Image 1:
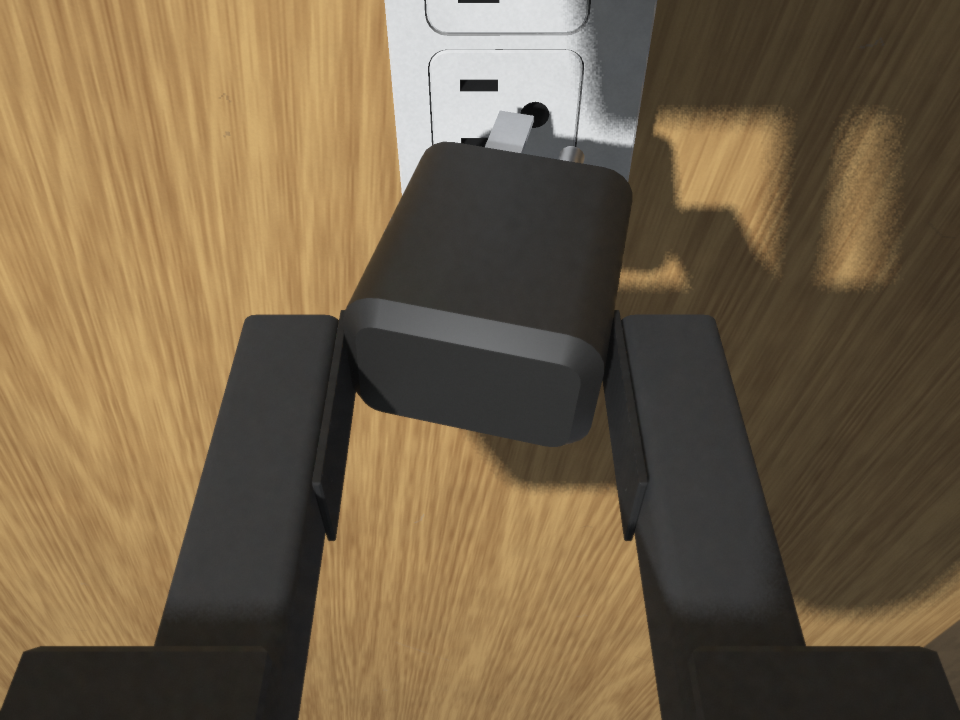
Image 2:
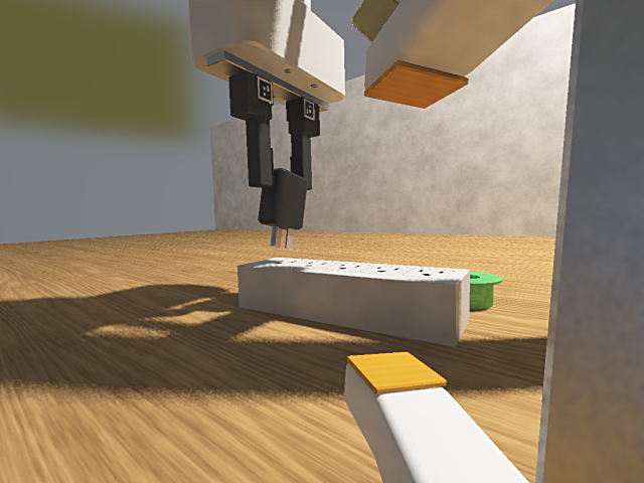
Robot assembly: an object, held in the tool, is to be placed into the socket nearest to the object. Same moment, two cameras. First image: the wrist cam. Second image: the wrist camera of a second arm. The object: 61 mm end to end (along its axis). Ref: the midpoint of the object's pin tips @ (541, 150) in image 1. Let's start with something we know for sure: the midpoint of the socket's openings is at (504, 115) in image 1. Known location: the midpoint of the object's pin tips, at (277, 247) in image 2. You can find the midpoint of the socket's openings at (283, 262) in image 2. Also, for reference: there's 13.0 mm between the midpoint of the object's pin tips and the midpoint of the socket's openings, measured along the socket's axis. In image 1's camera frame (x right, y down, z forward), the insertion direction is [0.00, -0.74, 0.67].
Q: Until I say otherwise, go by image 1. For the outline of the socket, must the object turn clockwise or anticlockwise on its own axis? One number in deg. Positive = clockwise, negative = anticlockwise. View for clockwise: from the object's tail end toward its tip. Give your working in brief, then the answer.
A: Across its tip, its midline runs from (498, 143) to (584, 158)
Matched to the socket, that would run from (498, 145) to (584, 156)
So it's rolled about 3° clockwise
Answer: -3
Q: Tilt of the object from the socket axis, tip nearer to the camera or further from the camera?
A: further
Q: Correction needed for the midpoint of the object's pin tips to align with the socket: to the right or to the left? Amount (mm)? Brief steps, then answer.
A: Tip at (541, 150), socket at (504, 115)
Gap along the axis ≈ 13.0 mm
Pushed straight in, it lands at (537, 113)
Its miss has a component of 32.8 px to the right
Scale that way ≈ 5.08 px/mm
Offset = 32.8 / 5.08 = 6.5 mm
Answer: 6.5 mm left
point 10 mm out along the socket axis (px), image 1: (506, 143)
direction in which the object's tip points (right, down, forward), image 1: [0.22, -0.71, 0.67]
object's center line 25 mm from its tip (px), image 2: (281, 217)
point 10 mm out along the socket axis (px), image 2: (282, 250)
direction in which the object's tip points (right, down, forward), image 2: [-0.10, 0.99, -0.11]
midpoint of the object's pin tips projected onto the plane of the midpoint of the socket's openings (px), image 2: (278, 263)
